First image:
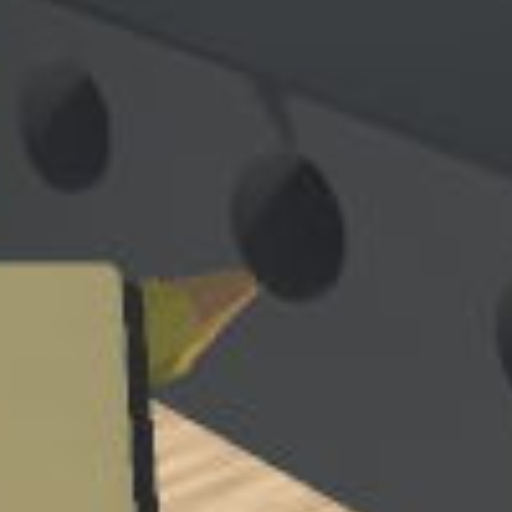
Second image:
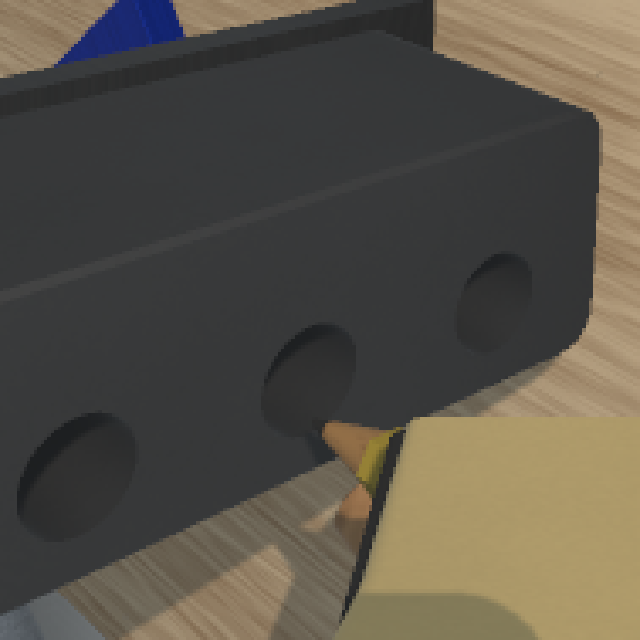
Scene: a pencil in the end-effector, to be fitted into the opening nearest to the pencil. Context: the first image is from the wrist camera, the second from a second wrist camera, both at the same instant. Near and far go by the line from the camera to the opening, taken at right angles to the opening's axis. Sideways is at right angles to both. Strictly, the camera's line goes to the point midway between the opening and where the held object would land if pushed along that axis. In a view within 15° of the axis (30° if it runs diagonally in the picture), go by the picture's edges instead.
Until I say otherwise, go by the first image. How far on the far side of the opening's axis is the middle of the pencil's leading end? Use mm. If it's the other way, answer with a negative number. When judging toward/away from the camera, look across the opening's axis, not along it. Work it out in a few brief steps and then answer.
The first image: leading end at (272, 269), opening at (286, 224)
The second image: leading end at (313, 421), opening at (309, 380)
Let g be the gap along the axis, d the offset away from the first image's camera, and s the offset downward in the first image
s ≈ 3.0 mm
In the first image it looks 2.2 mm out along the axis: 0.71 g + 0.71 d - 0.01 s = 2.2
In the second image it looks 3.2 mm across the axis (down is positive): -0.96 d - 0.27 s = 3.2
Solving: g = 7.3 mm, d = -4.2 mm
Final answer: -4.2

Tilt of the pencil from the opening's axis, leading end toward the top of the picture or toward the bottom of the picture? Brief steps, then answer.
Leading end at (272, 269)
10 mm back along its center line: (187, 313)
If it were straight, that would be at (183, 300)
The difference has a component of 13.9 px toward the bottom of the picture
At about 13.97 px/mm, that's 13.9 / 13.97 = 1.0 mm
Its rear end leans asin(1.0 / 10) = 6° that way, so its leading end points toward the top of the picture
Final answer: up
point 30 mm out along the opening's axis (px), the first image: (13, 313)
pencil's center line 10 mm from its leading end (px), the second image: (372, 455)
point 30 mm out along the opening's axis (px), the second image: (501, 500)
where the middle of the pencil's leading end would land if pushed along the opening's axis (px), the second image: (271, 394)
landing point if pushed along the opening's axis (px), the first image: (333, 248)
